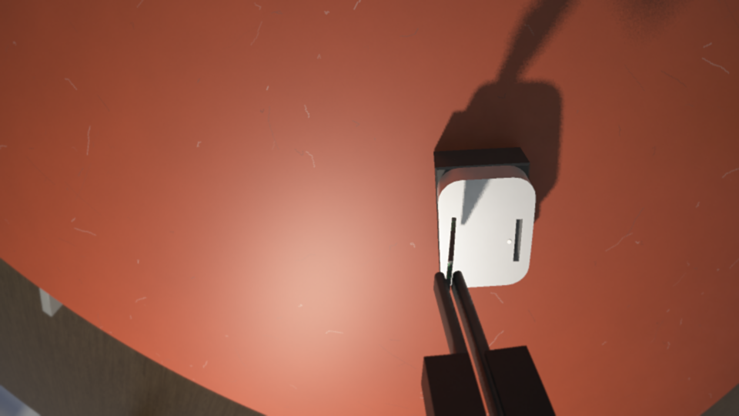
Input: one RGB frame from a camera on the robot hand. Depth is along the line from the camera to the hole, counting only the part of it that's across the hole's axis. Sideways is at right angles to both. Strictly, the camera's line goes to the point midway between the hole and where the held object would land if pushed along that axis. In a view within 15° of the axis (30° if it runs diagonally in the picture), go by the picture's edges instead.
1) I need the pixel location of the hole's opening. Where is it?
(517, 241)
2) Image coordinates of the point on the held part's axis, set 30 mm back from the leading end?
(448, 281)
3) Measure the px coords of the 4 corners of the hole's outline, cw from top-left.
(516, 219), (522, 218), (519, 261), (512, 261)
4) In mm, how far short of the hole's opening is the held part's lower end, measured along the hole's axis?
12.9 mm
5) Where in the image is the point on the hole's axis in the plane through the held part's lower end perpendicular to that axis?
(523, 255)
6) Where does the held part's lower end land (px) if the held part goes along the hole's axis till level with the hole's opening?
(450, 225)
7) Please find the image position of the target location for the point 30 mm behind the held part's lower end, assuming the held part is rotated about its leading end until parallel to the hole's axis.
(456, 281)
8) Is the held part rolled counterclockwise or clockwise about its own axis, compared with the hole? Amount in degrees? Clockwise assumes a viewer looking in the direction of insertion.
clockwise, 5°
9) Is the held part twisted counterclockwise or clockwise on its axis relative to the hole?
clockwise
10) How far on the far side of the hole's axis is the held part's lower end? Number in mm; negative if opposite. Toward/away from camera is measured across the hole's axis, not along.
-18.9
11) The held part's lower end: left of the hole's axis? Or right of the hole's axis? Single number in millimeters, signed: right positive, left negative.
-30.5
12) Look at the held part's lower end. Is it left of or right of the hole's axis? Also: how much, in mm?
left, 30.5 mm
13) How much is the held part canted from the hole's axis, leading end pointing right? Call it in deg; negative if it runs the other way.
6
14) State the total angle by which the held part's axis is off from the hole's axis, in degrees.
6°
